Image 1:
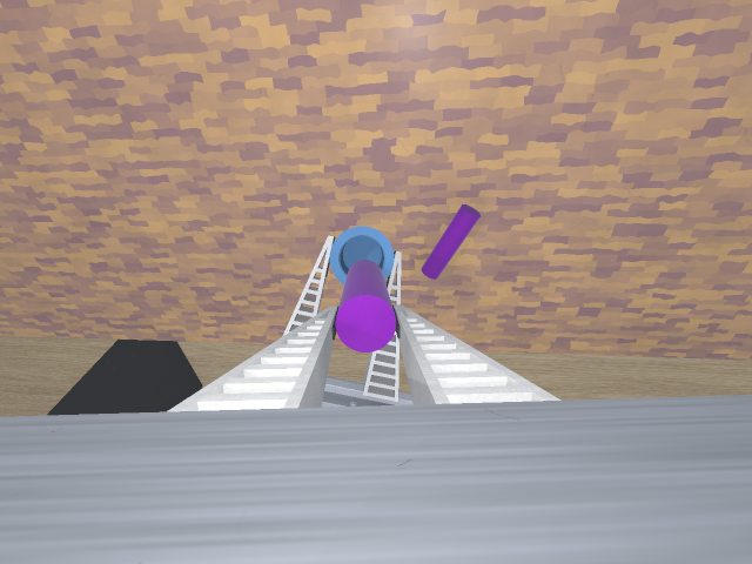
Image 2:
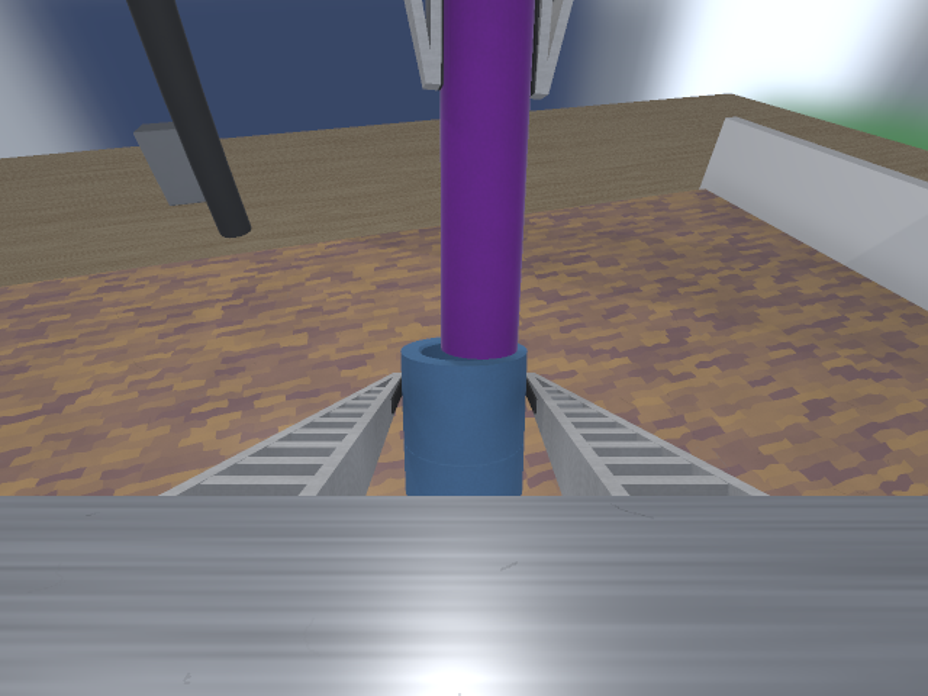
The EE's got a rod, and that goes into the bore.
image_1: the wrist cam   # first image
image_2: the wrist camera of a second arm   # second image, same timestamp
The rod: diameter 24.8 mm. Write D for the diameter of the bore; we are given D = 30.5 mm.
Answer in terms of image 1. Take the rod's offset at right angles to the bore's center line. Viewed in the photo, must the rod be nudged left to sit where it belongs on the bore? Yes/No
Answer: Yes
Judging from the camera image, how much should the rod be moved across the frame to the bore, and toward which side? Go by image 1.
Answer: 2.1 mm toward the left
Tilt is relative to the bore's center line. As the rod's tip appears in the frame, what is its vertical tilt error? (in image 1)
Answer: Tip tilted up
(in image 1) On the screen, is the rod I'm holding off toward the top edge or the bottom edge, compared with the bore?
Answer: bottom
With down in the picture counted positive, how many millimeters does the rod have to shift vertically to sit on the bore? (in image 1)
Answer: -12.7 mm
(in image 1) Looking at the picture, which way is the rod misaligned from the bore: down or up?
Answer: Down
